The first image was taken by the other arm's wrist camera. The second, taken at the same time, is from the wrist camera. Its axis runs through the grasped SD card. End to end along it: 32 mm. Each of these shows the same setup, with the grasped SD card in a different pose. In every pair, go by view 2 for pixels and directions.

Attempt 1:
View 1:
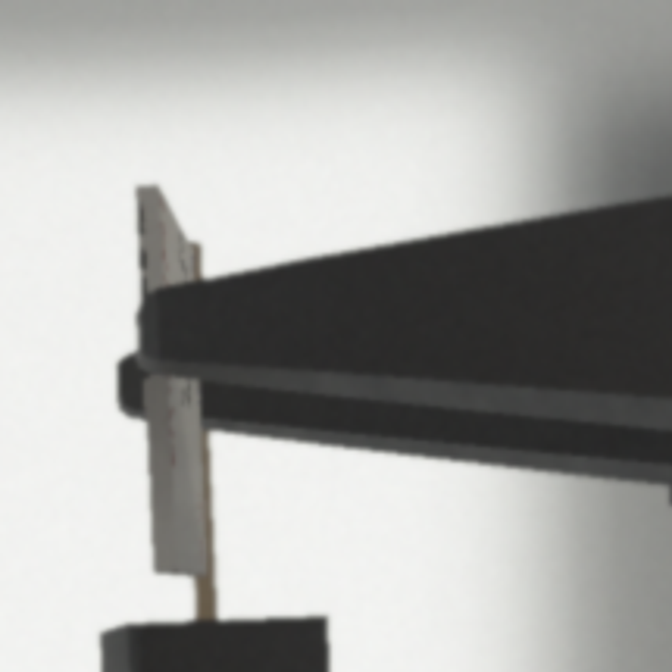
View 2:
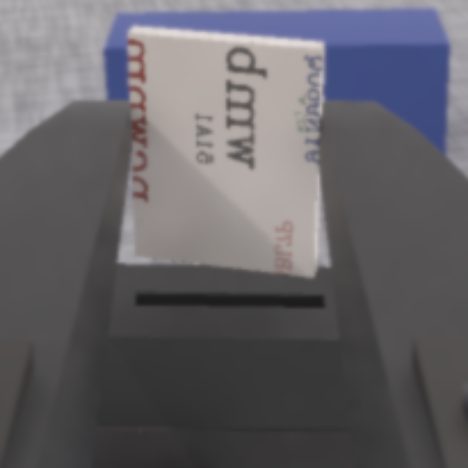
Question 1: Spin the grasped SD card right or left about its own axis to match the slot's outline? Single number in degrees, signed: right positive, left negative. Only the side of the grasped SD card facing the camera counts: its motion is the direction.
14
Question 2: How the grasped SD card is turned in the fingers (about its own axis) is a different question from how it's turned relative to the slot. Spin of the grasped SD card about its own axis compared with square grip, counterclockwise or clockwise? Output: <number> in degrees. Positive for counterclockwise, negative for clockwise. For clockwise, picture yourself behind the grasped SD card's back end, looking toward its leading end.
-13
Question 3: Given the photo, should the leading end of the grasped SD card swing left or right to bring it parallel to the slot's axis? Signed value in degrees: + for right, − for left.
-2
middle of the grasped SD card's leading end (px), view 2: [224, 263]
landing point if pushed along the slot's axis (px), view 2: [223, 292]

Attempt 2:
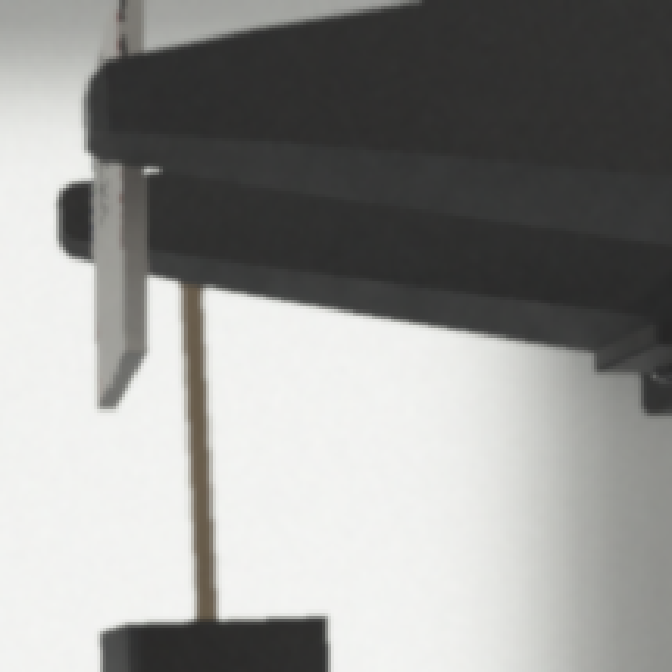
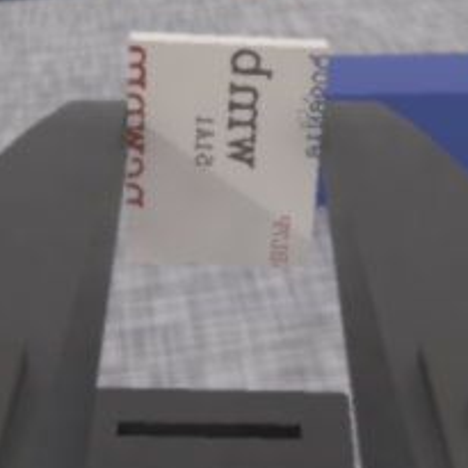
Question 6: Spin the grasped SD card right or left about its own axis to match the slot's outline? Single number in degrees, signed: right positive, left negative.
-2
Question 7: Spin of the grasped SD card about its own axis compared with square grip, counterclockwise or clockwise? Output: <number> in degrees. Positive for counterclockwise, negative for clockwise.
0
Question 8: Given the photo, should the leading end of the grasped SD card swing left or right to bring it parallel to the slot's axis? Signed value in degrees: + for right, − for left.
2
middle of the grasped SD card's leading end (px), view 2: [217, 261]
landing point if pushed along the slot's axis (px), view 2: [217, 398]

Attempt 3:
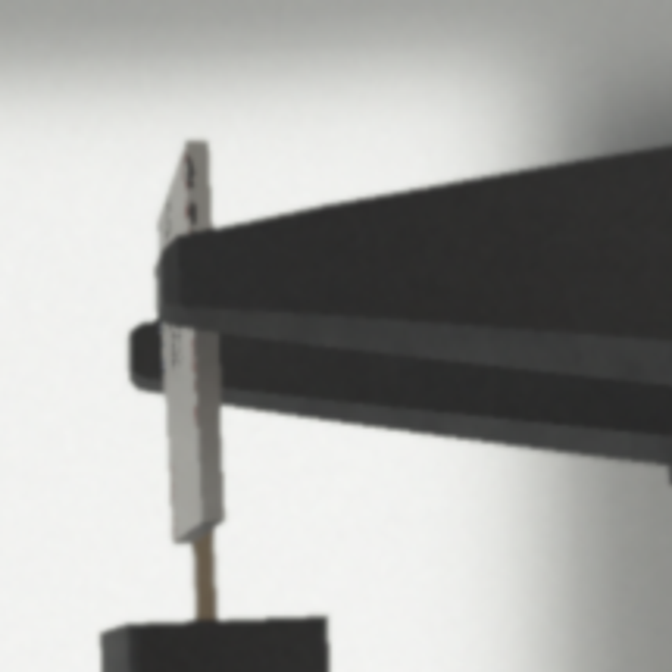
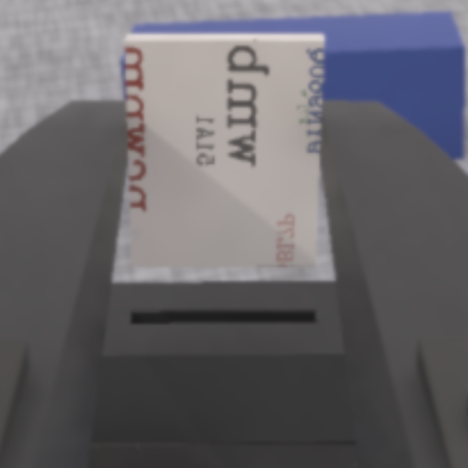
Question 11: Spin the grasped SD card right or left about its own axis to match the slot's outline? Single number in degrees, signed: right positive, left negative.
0
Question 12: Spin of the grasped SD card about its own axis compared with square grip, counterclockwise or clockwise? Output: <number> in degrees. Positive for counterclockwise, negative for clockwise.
0
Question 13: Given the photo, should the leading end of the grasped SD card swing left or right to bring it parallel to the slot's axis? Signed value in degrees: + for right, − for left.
0
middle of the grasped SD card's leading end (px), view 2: [224, 263]
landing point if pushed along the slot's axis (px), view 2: [223, 316]

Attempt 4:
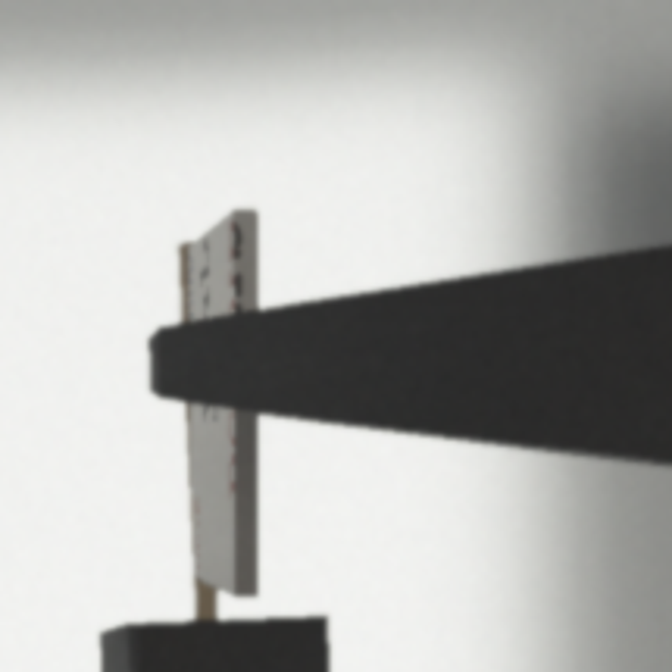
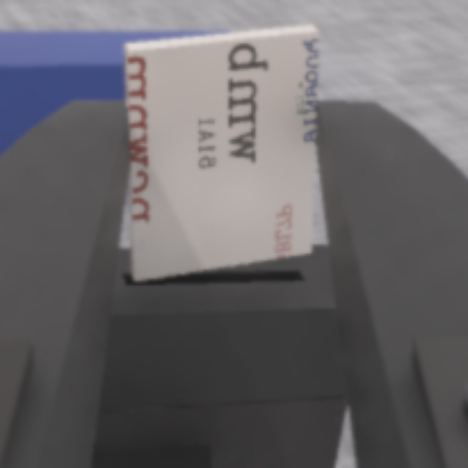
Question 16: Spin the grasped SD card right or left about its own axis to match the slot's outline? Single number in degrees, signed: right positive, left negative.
-2
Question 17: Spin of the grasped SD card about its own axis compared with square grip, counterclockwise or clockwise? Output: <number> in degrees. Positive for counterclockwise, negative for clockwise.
16
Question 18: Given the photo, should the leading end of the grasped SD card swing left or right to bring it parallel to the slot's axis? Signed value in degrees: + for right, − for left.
-7
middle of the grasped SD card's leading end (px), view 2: [223, 263]
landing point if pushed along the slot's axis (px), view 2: [219, 285]
